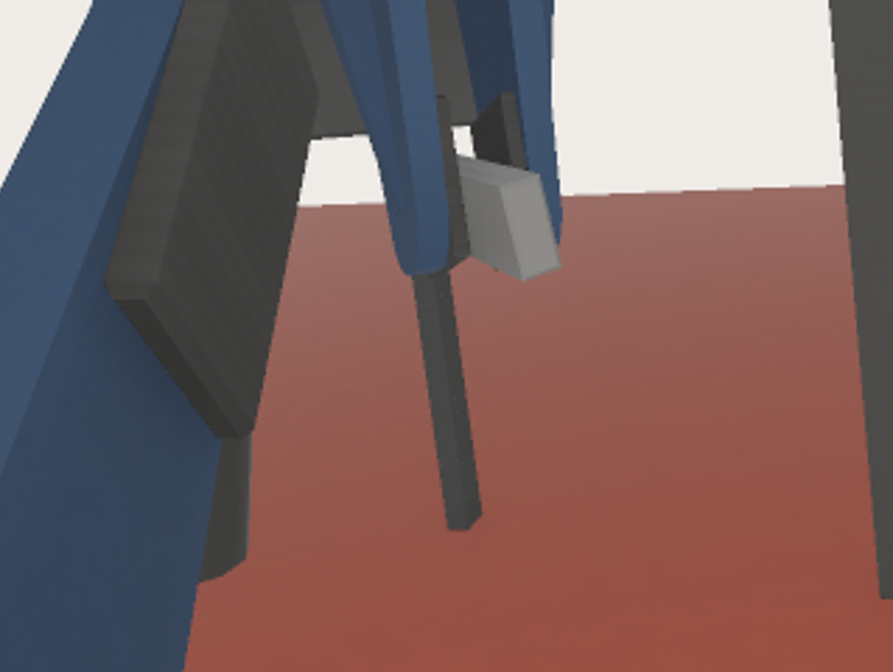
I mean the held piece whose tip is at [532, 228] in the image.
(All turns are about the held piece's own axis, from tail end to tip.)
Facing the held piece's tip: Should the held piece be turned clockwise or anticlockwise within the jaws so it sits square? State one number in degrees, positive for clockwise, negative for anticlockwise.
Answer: 11
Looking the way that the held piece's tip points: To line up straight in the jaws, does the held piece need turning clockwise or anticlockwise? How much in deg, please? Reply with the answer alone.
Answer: anticlockwise, 11°
